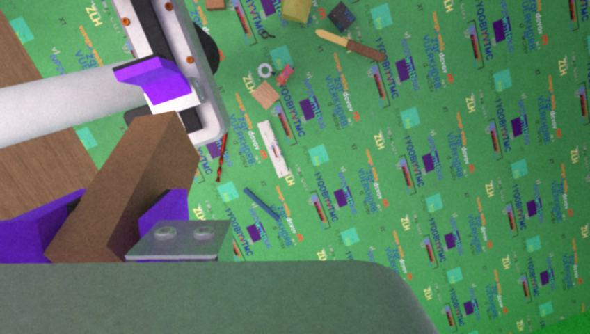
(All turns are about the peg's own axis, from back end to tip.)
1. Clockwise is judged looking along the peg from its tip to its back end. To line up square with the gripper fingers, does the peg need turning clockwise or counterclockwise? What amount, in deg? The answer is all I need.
12° counterclockwise
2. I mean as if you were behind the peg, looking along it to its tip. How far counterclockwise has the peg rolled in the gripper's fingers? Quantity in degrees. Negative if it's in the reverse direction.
12
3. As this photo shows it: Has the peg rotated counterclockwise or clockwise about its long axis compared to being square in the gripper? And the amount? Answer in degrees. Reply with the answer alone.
12° counterclockwise
